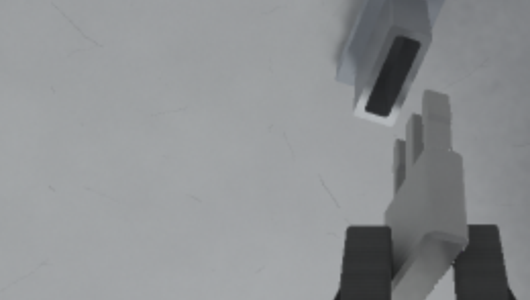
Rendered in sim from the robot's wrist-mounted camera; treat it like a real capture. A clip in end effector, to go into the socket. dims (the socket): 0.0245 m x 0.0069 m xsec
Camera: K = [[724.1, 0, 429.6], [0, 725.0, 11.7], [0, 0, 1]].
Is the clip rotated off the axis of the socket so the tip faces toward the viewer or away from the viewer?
toward
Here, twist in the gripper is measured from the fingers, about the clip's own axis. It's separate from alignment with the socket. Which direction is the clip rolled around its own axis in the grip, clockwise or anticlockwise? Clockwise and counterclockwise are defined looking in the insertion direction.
clockwise
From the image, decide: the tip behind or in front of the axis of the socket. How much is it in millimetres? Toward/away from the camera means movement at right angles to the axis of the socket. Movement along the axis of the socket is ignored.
5 mm behind
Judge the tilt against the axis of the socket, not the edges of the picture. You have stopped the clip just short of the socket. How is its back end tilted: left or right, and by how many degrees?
Left, 3°
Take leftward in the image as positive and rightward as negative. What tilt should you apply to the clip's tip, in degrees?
3°
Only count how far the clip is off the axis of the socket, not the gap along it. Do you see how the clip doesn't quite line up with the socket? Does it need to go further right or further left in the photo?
It needs to go further left.
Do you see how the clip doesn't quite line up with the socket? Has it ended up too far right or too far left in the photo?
It's ended up too far right.
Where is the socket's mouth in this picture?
(392, 77)
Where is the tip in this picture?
(420, 120)
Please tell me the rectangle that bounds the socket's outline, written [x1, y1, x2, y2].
[363, 33, 422, 118]
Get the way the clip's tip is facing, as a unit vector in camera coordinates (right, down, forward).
[-0.02, -0.64, 0.77]
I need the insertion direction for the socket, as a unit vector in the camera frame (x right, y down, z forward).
[-0.07, -0.45, 0.89]
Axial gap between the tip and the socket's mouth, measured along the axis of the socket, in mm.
13 mm
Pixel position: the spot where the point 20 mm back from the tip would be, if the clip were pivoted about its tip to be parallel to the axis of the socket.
(425, 173)
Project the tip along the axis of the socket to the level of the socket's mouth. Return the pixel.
(418, 92)
